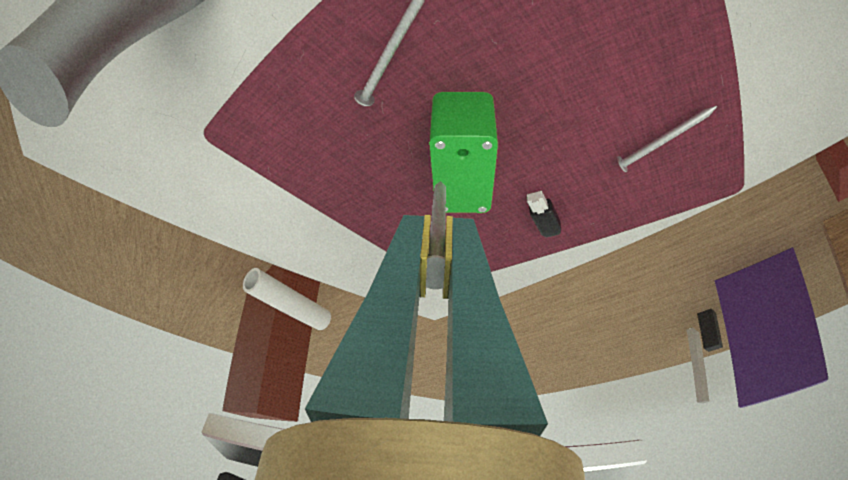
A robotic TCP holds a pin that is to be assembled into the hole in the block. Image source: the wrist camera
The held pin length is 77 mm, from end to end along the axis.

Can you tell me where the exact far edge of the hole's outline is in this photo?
(462, 158)

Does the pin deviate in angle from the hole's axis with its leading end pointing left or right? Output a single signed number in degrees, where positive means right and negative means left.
-1

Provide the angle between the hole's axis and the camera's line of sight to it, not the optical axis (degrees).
46

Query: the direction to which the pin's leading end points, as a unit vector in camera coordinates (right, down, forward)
[0.06, -0.49, 0.87]

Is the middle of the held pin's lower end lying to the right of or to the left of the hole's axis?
Left

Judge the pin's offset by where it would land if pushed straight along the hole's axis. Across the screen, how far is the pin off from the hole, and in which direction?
11.0 mm to the left

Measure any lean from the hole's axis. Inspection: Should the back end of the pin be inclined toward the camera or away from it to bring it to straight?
The back end should be inclined 29° away from the camera.

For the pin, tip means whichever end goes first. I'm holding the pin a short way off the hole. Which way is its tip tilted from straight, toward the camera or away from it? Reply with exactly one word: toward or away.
away

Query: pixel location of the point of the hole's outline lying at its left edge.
(457, 154)

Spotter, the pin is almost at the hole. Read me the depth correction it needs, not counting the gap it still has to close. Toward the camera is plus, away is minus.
-4.3 mm

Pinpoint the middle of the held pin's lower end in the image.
(440, 181)

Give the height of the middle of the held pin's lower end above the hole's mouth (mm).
22.7

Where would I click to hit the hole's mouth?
(462, 154)

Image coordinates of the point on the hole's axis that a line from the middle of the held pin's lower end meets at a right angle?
(463, 188)

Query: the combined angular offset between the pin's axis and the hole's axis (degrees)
29
